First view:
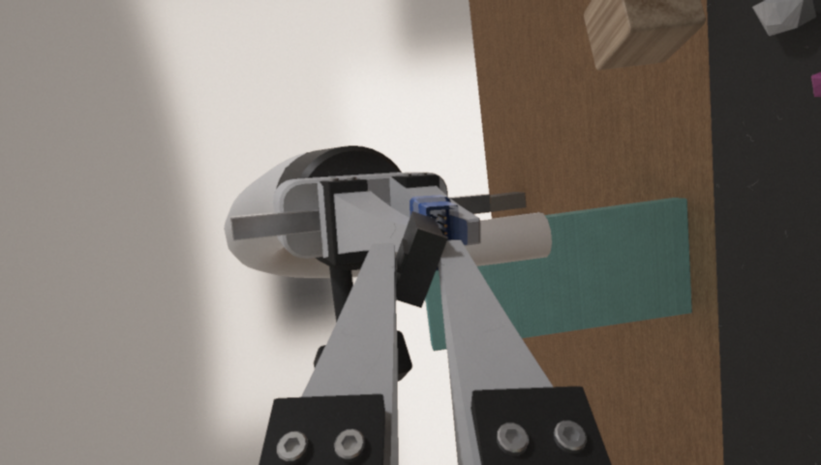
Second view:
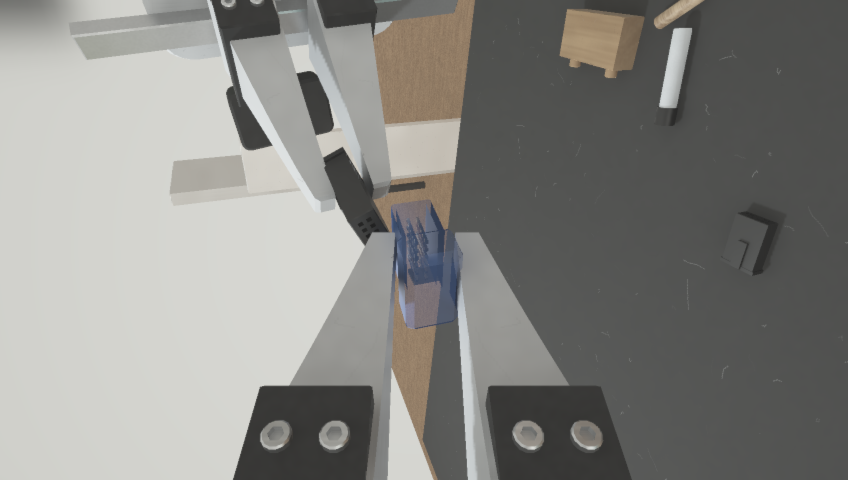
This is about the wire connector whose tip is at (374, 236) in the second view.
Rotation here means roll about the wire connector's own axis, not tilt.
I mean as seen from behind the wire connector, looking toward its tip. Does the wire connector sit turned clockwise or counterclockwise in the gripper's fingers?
clockwise
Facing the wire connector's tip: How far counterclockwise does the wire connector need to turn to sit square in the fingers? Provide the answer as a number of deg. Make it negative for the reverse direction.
-22
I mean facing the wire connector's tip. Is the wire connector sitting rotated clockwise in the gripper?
no
